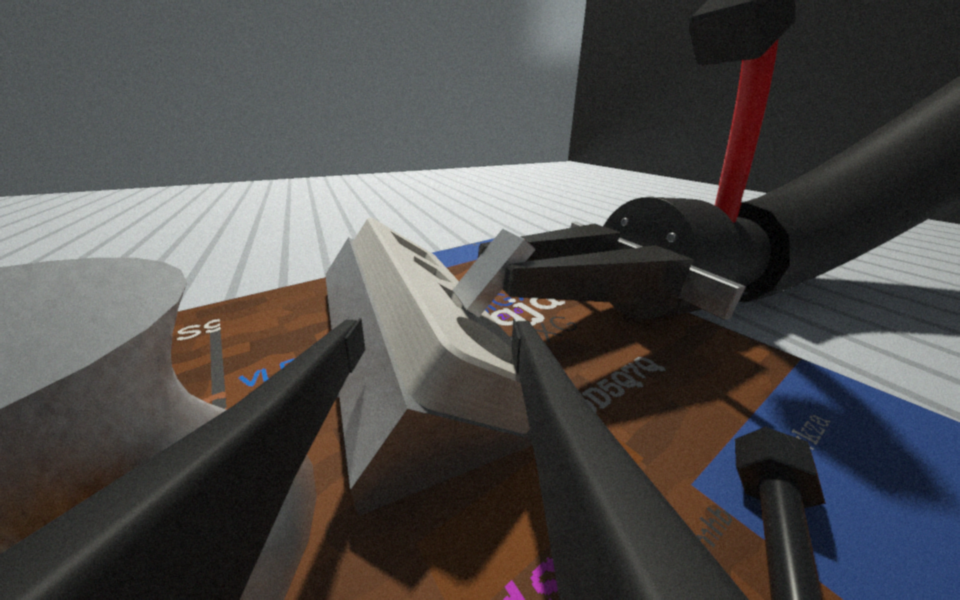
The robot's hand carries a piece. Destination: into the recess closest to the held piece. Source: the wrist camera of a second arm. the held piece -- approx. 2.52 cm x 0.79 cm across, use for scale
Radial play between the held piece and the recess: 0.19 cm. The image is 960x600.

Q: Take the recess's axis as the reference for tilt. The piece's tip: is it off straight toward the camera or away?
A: Toward, by 3°.
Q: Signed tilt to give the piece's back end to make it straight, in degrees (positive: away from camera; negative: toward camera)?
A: -3°
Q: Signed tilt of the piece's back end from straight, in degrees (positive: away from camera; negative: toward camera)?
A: +3°
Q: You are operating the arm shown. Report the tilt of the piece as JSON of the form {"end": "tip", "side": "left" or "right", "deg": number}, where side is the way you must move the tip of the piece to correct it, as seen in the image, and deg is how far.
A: {"end": "tip", "side": "right", "deg": 5}
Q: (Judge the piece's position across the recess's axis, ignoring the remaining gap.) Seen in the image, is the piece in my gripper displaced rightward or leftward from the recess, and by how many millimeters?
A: Rightward, 5.5 mm
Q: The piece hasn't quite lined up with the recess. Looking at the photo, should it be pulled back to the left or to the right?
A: It should be pulled back to the left.
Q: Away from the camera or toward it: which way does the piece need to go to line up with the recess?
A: away
